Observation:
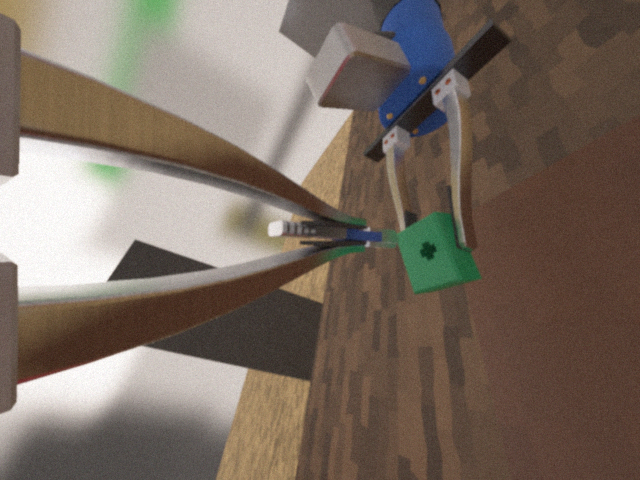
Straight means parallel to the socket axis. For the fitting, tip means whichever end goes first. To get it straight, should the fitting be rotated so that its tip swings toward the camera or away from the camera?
Toward the camera
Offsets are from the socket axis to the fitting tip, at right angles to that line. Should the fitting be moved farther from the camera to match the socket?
No
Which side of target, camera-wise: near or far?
Far.
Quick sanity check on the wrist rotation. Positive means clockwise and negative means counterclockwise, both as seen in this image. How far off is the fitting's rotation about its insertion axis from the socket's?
22.6°
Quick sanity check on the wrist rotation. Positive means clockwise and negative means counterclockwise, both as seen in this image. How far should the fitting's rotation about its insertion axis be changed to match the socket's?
-22.6°
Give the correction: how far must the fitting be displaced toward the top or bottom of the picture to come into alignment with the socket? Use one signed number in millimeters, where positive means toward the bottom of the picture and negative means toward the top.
+6 mm
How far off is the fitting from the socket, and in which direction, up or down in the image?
6 mm up
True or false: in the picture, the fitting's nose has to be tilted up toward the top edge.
True
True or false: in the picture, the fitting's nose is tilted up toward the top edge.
False
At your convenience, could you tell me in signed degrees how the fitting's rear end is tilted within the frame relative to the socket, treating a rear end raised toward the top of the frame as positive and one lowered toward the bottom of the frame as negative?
+2.0°
